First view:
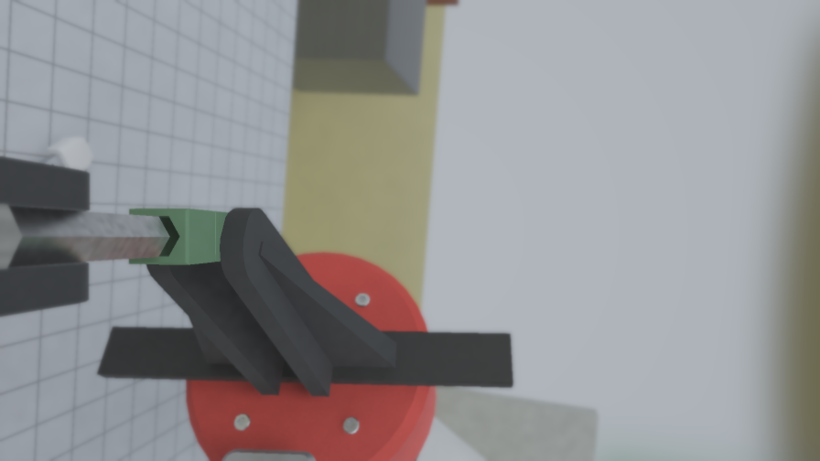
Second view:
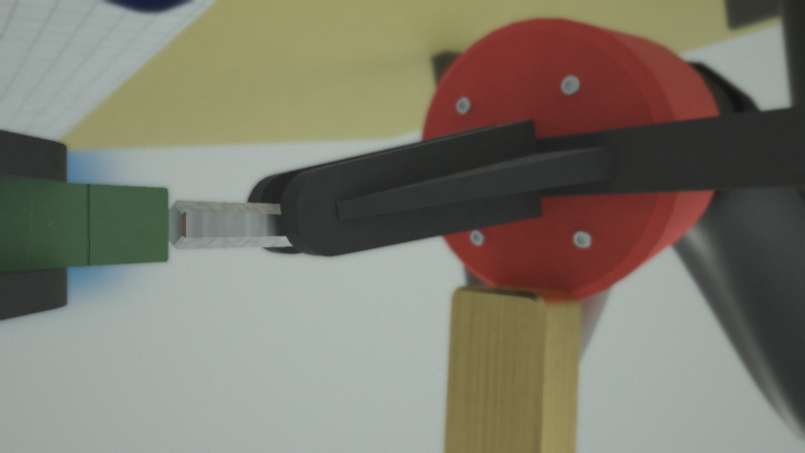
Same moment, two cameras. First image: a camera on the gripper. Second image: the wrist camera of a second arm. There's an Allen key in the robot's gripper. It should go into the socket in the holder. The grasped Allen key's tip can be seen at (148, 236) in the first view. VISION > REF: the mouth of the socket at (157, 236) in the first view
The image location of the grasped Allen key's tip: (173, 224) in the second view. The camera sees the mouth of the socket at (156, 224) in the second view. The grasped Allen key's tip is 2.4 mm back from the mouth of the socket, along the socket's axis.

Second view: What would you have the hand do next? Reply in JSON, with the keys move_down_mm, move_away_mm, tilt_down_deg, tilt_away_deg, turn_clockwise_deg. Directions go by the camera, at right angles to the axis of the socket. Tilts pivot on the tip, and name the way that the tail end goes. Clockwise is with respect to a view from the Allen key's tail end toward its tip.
{"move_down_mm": 0.0, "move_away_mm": 0.1, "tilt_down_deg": 0, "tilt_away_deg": 0, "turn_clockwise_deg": 0}
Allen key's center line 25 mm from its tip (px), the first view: (20, 236)
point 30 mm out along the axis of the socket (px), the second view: (322, 224)
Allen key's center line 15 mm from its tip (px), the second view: (262, 225)
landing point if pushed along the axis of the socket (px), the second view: (156, 224)
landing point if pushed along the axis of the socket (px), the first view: (157, 236)
